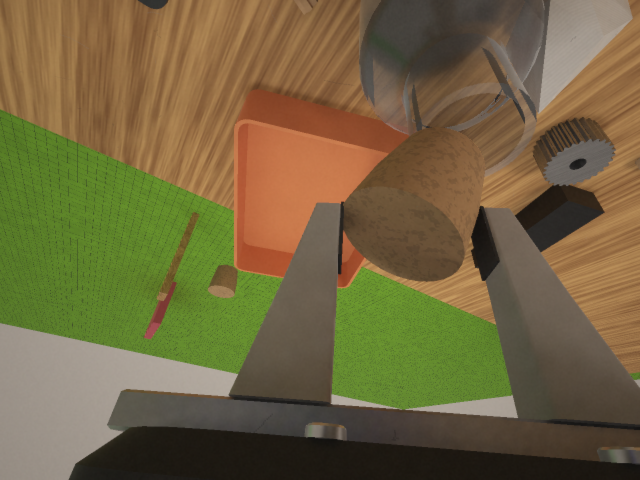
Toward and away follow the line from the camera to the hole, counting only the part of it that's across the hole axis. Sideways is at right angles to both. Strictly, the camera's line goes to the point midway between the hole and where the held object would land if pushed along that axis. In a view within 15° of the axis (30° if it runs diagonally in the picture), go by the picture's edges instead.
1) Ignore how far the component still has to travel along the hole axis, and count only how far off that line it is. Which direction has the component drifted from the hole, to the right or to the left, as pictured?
It has drifted to the left.

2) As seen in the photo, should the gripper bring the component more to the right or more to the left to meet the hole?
It should bring it more to the right.

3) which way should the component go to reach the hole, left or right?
right

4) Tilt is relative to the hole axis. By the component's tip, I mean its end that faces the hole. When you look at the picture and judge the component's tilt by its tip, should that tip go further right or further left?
The tip should go further left.

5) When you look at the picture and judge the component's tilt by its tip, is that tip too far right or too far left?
The tip is too far right.
